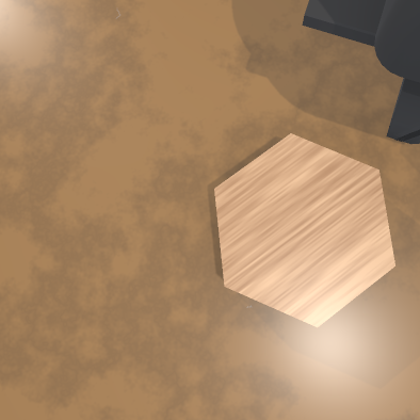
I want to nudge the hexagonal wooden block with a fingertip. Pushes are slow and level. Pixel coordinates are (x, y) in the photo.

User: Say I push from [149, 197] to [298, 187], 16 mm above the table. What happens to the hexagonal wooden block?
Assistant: It slides, and turns clockwise by about 30° (seen from above).
